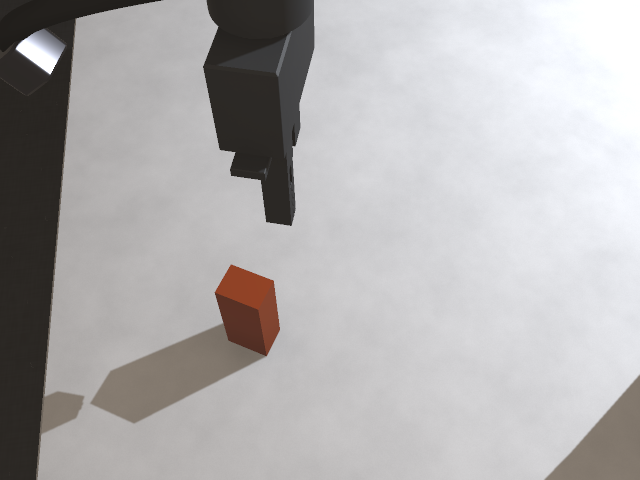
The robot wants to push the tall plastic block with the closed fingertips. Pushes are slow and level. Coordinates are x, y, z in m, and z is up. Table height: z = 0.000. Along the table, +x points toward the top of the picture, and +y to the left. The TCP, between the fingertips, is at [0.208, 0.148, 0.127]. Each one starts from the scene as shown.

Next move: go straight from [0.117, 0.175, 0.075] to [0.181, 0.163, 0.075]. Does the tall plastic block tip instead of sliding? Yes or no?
Yes

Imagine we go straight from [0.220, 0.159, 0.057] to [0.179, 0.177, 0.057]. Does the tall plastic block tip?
Yes
